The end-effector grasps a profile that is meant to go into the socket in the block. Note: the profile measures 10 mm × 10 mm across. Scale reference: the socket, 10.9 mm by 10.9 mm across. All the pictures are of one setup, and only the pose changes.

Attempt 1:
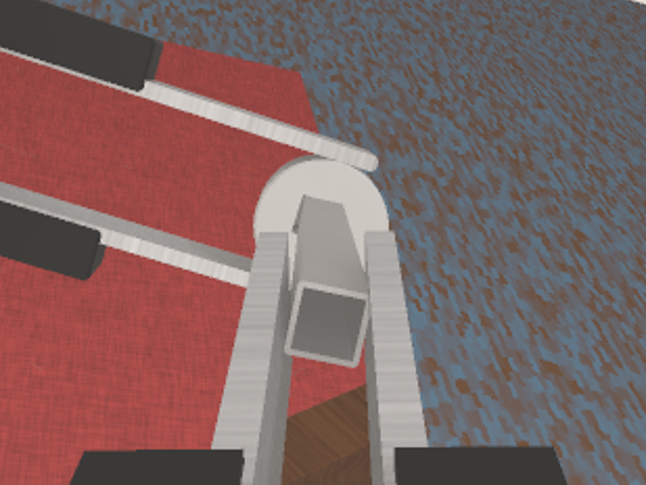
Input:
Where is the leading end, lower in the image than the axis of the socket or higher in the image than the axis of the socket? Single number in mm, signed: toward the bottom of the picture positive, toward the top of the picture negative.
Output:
-2.4

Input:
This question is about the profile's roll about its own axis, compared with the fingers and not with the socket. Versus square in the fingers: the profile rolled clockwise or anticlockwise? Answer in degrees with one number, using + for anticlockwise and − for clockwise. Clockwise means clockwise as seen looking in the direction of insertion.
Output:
-13

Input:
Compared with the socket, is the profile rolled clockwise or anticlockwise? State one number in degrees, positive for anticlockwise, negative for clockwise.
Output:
6
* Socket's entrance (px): (316, 219)
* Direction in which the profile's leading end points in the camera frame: [-0.03, -0.19, 0.98]

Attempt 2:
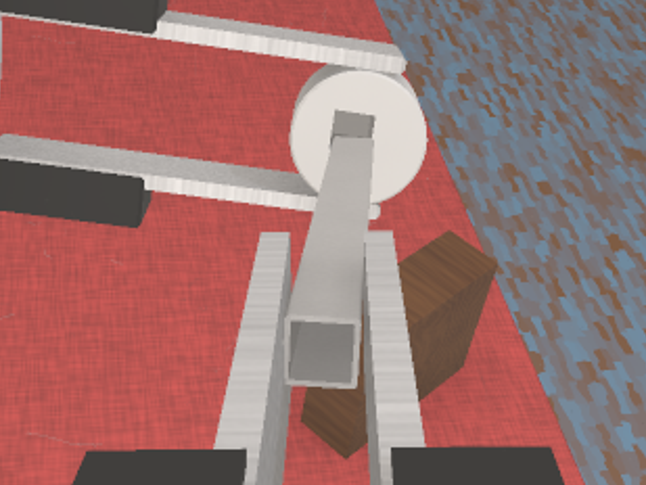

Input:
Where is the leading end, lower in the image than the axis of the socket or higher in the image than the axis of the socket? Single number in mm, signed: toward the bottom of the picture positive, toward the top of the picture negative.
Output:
1.5

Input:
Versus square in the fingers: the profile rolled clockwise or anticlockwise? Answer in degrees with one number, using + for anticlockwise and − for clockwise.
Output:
-4

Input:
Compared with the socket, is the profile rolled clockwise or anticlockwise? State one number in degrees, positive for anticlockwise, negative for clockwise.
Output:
6
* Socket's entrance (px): (352, 132)
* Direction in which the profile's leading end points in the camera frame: [0.04, -0.34, 0.94]
